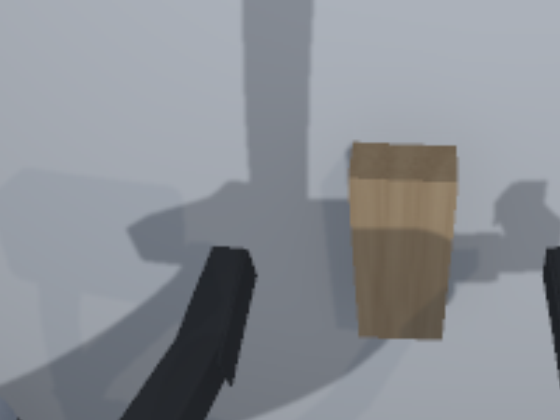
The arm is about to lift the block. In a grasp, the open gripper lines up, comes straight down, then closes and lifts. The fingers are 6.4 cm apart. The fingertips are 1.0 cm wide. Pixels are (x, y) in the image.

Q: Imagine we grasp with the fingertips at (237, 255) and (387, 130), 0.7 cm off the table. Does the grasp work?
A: No.
